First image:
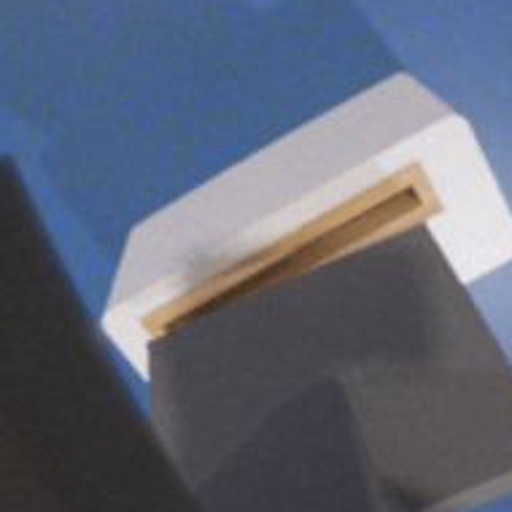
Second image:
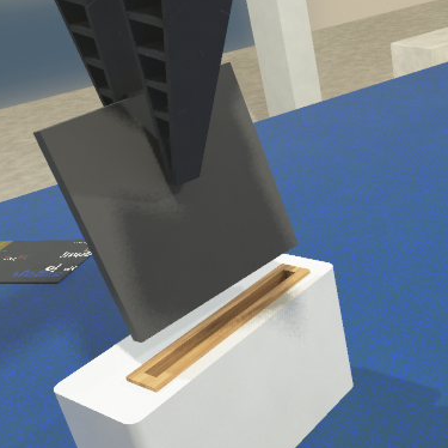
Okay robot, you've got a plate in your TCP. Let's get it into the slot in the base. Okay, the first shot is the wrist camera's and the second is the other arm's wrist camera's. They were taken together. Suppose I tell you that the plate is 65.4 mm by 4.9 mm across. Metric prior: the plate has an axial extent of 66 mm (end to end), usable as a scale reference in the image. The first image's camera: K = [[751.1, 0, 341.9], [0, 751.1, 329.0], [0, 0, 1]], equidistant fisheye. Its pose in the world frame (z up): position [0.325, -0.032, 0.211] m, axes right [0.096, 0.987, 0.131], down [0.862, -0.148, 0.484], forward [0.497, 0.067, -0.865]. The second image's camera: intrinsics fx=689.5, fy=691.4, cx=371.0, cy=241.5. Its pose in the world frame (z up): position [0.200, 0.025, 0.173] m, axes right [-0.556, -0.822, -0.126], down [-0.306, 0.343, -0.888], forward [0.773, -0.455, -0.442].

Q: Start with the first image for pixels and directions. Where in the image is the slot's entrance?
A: (289, 266)
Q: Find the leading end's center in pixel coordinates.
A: (286, 288)
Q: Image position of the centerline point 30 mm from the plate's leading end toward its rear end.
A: (315, 385)
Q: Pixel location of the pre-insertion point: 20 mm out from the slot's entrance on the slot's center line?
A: (295, 306)
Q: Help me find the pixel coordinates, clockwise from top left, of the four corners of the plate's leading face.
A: (145, 340), (424, 220), (430, 237), (156, 355)
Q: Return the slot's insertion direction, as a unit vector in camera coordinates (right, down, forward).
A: [-0.13, -0.48, 0.87]
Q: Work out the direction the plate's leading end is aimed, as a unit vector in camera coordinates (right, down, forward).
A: [-0.23, -0.63, 0.74]
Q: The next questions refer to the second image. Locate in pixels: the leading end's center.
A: (223, 288)
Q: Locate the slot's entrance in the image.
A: (226, 317)
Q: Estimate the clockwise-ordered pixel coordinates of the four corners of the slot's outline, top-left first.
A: (143, 372), (283, 269), (295, 272), (156, 377)
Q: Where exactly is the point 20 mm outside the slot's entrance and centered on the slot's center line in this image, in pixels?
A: (213, 264)
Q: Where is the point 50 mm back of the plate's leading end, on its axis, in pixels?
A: (161, 143)
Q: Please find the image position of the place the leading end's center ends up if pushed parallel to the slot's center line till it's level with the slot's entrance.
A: (229, 315)
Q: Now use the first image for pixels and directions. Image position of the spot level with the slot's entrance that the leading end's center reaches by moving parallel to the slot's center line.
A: (283, 268)
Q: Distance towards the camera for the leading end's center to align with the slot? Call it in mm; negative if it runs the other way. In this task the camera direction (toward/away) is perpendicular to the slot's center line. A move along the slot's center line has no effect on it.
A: 0.4
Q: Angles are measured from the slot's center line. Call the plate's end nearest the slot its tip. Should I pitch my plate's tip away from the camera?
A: Yes.
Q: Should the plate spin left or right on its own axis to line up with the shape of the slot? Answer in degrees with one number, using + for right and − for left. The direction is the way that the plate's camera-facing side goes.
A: -7.5
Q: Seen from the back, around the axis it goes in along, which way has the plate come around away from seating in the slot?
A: Clockwise
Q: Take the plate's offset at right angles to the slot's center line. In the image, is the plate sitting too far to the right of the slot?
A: No
